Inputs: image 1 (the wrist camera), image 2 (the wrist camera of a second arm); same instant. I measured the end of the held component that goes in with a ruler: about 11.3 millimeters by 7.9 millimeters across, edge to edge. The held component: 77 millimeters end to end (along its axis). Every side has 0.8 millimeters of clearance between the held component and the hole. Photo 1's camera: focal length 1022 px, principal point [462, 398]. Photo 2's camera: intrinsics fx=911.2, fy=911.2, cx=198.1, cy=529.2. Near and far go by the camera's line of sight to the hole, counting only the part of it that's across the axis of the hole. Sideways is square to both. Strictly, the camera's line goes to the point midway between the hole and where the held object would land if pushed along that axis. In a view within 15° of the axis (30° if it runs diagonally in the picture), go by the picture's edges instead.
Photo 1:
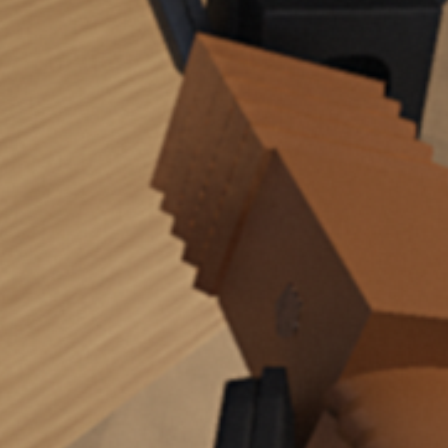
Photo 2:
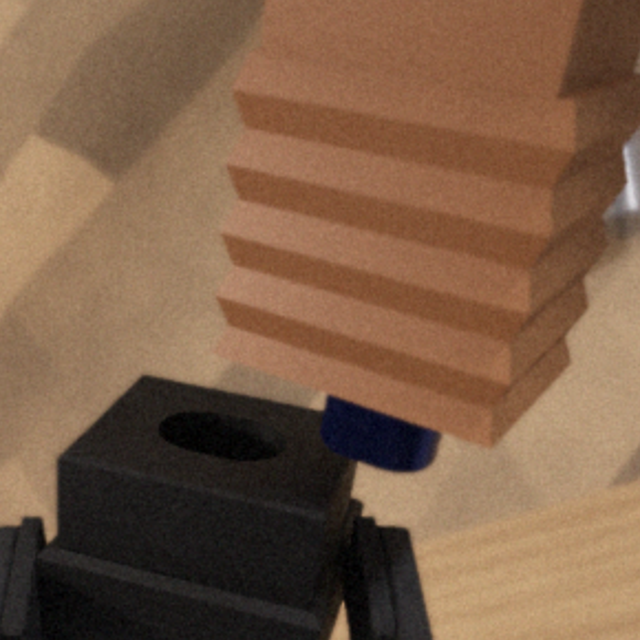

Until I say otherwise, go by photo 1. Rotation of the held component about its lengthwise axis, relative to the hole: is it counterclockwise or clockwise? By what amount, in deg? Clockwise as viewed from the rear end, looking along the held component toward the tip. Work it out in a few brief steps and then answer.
Across its tip, its midline runs from [239, 124] to [257, 74]
Matched to the hole, that would run from [247, 125] to [249, 73]
So it's rolled about 17° clockwise
Final answer: 17° clockwise
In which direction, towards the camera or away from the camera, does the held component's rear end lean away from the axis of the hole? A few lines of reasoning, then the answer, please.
If it were straight, the held component would be seen about 34° from end-on
It's seen about 32° from end-on
Its rear end leans 34 - 32 = 2° towards the camera, so its tip points away from the camera
Final answer: towards
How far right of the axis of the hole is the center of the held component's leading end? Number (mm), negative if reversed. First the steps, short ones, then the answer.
Tip at [248, 99], hole at [349, 86]
Gap along the axis ≈ 2.1 mm
Pushed straight in, it lands at [243, 91]
Its miss has a component of 93.1 px left
Scale that way ≈ 7.3 px/mm
Offset = 93.1 / 7.3 = 12.8 mm
Final answer: -12.8
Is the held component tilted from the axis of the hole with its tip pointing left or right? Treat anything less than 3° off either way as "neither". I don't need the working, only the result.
neither
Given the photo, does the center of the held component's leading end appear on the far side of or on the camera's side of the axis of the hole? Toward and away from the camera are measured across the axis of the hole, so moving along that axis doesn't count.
camera's side
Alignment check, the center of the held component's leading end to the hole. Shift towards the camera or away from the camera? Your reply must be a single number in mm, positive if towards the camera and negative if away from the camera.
-8.0
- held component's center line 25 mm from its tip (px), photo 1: [309, 203]
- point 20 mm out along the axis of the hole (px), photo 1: [402, 166]
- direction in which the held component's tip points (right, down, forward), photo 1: [-0.42, -0.67, 0.61]
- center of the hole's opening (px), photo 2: [222, 435]
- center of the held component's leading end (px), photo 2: [377, 447]
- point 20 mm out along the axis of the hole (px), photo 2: [243, 229]
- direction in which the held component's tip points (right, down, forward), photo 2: [-0.06, 0.82, 0.57]
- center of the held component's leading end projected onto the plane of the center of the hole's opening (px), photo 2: [372, 467]
